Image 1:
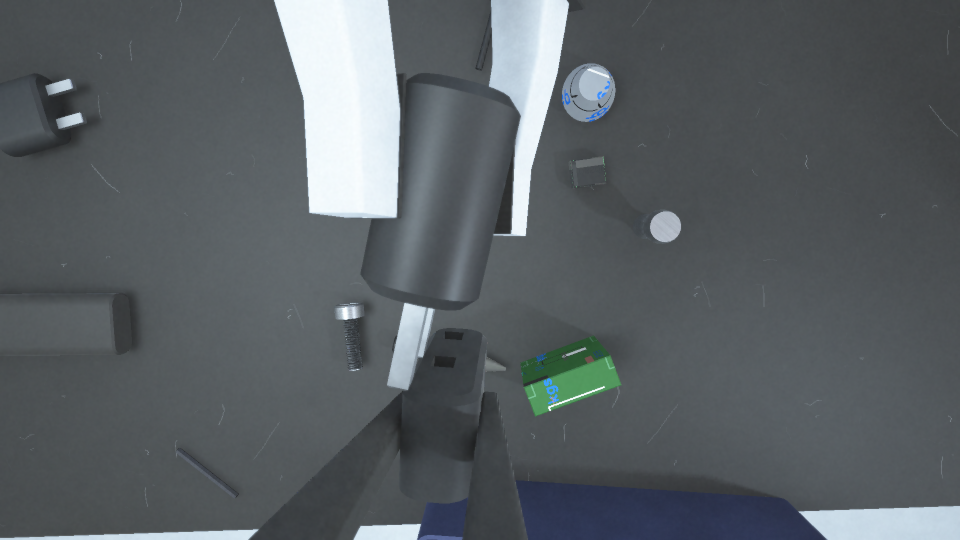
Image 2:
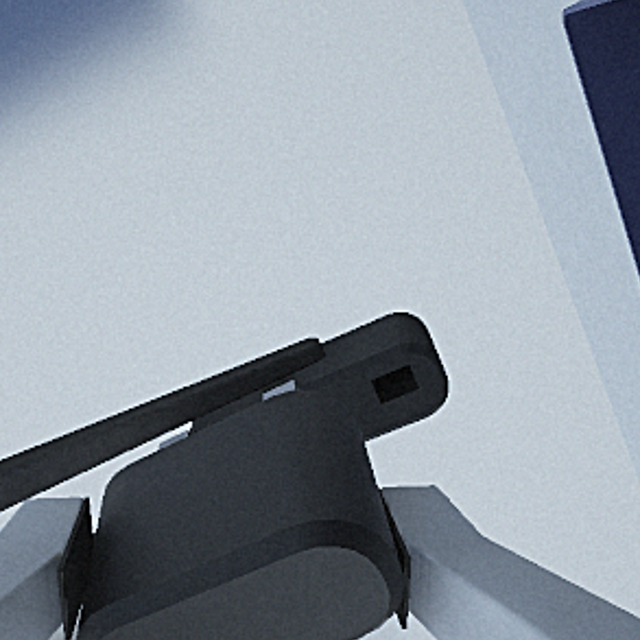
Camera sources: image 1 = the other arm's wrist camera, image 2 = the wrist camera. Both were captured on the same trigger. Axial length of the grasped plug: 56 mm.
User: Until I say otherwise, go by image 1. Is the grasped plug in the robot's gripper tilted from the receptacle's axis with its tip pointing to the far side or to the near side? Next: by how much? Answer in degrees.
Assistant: 1° to the near side

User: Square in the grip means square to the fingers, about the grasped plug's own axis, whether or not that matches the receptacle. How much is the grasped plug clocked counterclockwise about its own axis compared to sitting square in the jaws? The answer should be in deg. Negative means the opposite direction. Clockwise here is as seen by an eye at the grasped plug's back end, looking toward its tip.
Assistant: 27

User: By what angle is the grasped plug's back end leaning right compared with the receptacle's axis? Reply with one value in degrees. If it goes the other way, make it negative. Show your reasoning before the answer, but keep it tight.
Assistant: Tip at (408, 367)
50 mm back along its center line: (460, 131)
If it were straight, that would be at (419, 124)
The difference has a component of 40.8 px right
At about 5.05 px/mm, that's 40.8 / 5.05 = 8.1 mm
Its back end leans asin(8.1 / 50) = 9° that way, so its tip points left
Final answer: 9

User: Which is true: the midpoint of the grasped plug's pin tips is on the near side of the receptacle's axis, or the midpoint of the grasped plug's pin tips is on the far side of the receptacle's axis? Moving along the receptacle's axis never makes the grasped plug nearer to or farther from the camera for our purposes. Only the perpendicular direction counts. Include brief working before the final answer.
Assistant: Image 1: tip at (408, 367), receptacle at (448, 347)
Image 2: tip at (229, 419), receptacle at (339, 407)
Let g be the gap along the axis, d the offset away from image 1's camera, and s the offset to the right in image 1
s ≈ -8.9 mm
In image 1 it looks -4.7 mm out along the axis: 0.96 g + 0.29 d + 0.01 s = -4.7
In image 2 it looks -20.4 mm across the axis (right is positive): 0.9 d + 0.44 s = -20.4
Solving: g = 0.7 mm, d = -18.3 mm
Final answer: near side

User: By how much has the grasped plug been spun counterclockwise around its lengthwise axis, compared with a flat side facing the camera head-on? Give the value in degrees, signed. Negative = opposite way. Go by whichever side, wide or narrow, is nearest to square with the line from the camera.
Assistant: -5

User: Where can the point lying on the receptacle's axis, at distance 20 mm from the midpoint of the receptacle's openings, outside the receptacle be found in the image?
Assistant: (453, 267)

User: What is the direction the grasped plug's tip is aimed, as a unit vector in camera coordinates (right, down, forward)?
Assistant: [-0.22, 0.97, 0.12]

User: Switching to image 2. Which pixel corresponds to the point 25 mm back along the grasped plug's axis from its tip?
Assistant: (232, 497)

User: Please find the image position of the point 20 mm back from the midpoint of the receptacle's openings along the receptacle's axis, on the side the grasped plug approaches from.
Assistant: (342, 454)

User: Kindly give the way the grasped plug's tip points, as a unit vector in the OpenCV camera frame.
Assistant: [-0.04, -0.55, 0.83]

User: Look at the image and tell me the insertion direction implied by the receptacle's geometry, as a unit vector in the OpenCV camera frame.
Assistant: [0.07, -0.44, 0.89]

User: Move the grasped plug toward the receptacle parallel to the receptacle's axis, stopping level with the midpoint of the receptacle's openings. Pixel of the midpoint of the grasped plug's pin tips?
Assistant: (230, 417)

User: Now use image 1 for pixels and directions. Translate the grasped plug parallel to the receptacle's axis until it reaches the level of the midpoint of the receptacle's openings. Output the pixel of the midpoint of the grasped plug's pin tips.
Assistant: (408, 371)
